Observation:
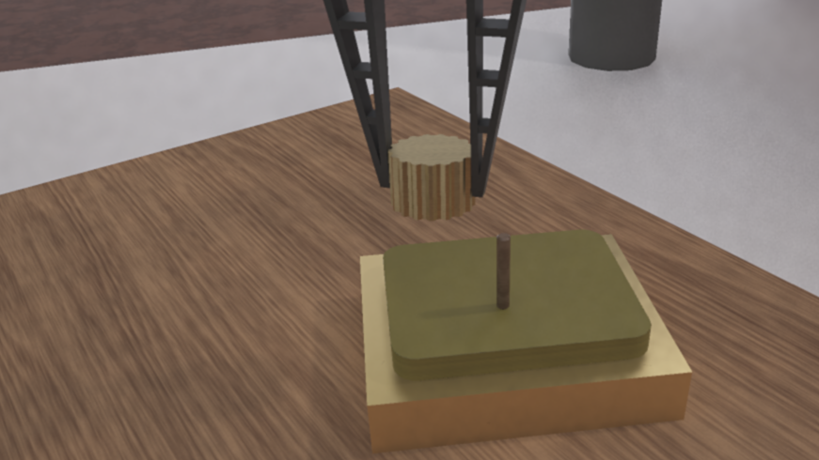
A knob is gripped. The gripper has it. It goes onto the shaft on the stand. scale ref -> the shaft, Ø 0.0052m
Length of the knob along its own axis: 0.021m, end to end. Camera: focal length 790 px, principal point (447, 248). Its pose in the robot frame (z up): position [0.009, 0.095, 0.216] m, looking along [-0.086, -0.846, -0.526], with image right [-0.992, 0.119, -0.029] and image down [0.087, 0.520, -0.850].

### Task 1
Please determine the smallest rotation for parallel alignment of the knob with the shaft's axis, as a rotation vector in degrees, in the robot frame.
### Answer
[-3, 2, 0]
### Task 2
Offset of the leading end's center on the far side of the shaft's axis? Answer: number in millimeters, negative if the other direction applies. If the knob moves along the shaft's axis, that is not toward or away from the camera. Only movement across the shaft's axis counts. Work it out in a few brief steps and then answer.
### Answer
Leading end at (433, 202), shaft at (503, 235)
Gap along the axis ≈ 10.8 mm
Pushed straight on, it lands at (434, 227)
Its miss has a component of 9.1 px away from the camera
Scale that way ≈ 1.36 px/mm
Offset = 9.1 / 1.36 = 6.7 mm
Answer: 6.7
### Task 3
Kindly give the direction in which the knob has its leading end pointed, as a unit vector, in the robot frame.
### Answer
[0.03, 0.06, -1.00]
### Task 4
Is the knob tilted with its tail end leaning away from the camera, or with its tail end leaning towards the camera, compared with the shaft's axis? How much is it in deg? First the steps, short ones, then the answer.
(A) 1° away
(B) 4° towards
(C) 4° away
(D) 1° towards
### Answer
Leading end at (433, 202)
20 mm back along its center line: (432, 151)
If it were straight, that would be at (431, 153)
The difference has a component of 1.5 px away from the camera
At about 1.19 px/mm, that's 1.5 / 1.19 = 1.3 mm
Its tail end leans asin(1.3 / 20) = 4° that way, so its leading end points towards the camera
Answer: C
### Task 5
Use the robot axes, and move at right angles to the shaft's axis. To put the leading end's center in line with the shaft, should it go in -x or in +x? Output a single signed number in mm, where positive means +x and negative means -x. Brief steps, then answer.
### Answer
Move right ≈ 25.7 mm, along [-0.99, 0.13, 0.00]
Move away from the camera ≈ -6.6 mm, along [-0.13, -0.99, 0.00]
x: 25.7 × -0.99 + -6.6 × -0.13 = -24.6 mm
Answer: -24.6
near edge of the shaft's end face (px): (503, 238)
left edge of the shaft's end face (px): (498, 235)
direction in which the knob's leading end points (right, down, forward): [0.01, 0.88, 0.47]
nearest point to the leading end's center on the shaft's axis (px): (503, 210)
